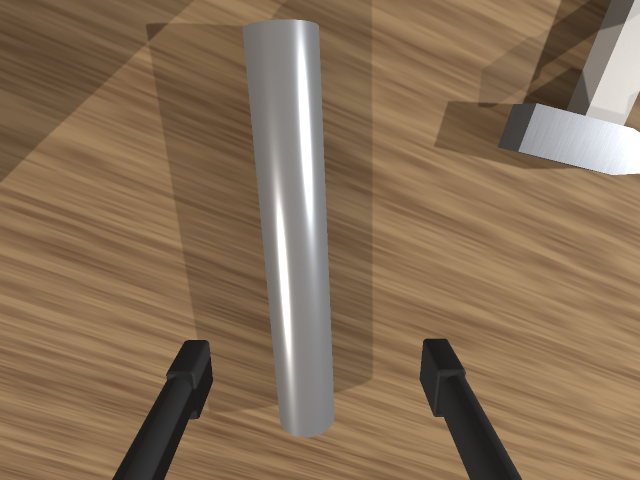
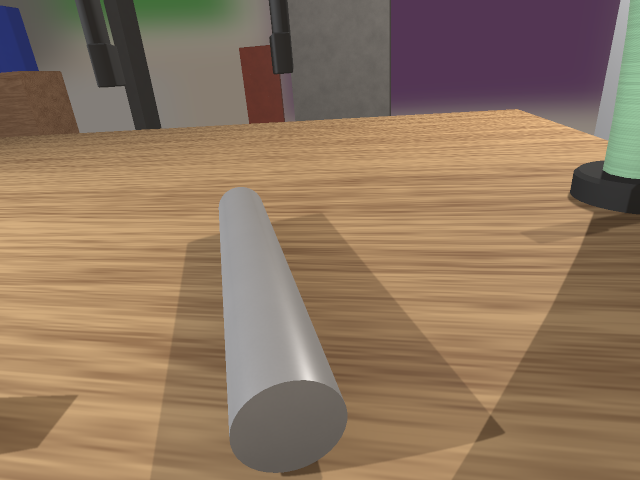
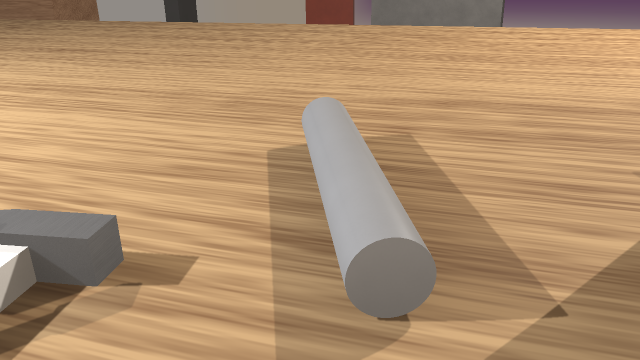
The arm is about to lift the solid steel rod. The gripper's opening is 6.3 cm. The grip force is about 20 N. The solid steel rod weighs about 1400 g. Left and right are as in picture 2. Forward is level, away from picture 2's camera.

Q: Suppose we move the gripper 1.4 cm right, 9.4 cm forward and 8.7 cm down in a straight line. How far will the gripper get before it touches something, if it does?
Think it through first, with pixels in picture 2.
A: Path of the gripper's tip: (200, 79) to (278, 204)
Height above the table: 10.7 cm to 2.0 cm
After 11.5 cm, a finger hits the solid steel rod at (226, 199).
Answer: About 11.5 cm
